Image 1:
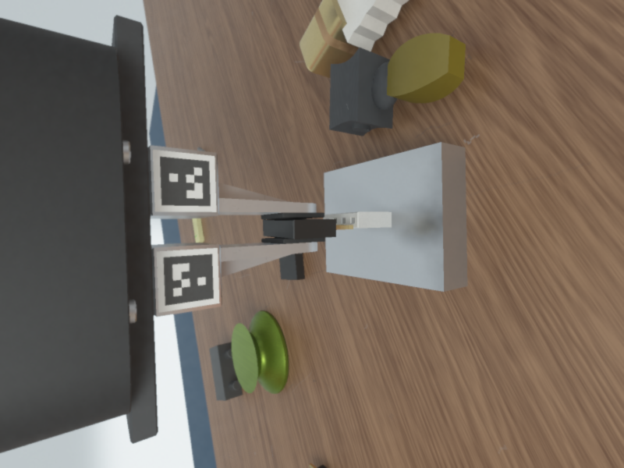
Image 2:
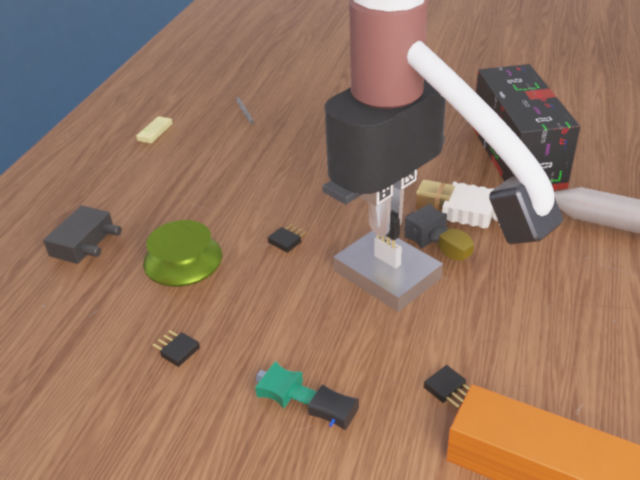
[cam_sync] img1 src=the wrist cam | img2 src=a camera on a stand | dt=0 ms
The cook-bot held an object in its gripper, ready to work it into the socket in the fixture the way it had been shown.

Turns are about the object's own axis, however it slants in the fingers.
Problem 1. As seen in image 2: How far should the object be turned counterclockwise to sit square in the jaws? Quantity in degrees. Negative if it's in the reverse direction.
3
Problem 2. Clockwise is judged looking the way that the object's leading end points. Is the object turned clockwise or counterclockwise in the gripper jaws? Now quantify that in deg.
clockwise, 3°
